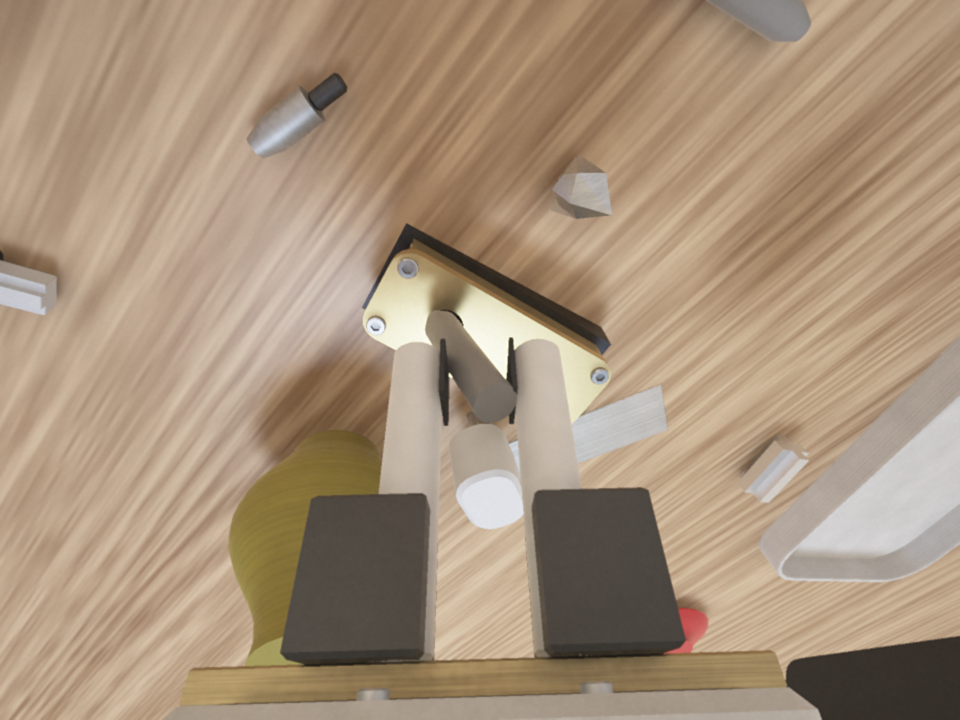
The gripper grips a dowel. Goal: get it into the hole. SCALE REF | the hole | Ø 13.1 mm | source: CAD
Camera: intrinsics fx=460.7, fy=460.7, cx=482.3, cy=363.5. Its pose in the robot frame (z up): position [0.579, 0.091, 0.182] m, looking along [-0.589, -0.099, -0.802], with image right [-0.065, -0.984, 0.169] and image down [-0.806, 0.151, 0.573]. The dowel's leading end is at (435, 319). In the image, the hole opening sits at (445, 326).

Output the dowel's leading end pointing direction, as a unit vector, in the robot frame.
[-0.06, 0.21, -0.98]
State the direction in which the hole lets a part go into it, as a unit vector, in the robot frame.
[-0.10, -0.14, -0.98]
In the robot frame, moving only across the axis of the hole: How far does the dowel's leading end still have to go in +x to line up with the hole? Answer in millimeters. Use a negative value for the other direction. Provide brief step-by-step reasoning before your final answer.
Move right ≈ 3.6 mm, along [-0.23, -0.96, 0.16]
Move away from the camera ≈ 3.0 mm, along [-0.97, 0.24, 0.07]
x: 3.6 × -0.23 + 3.0 × -0.97 = -3.7 mm
=> -3.7
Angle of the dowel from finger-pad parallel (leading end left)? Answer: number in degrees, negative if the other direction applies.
20
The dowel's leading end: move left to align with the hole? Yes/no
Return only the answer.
No
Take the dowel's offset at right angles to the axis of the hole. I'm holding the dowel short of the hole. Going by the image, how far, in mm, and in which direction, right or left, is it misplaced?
3.6 mm, left
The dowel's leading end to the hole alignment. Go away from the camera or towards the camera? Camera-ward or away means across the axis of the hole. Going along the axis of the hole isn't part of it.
Away
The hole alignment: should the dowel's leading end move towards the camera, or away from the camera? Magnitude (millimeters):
3.0 mm away
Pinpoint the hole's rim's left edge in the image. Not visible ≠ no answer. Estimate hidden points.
(426, 324)
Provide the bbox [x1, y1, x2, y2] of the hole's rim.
[426, 309, 463, 343]
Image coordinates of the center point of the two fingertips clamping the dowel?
(477, 357)
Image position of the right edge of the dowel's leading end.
(444, 319)
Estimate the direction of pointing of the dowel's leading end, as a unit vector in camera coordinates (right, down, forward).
[-0.36, -0.48, 0.80]
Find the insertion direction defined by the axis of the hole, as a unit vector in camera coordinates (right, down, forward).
[-0.02, -0.50, 0.86]
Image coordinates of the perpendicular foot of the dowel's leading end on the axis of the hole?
(445, 328)
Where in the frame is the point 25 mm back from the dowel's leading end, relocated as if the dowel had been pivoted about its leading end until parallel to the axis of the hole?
(430, 354)
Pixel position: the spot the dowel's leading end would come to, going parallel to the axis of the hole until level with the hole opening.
(436, 317)
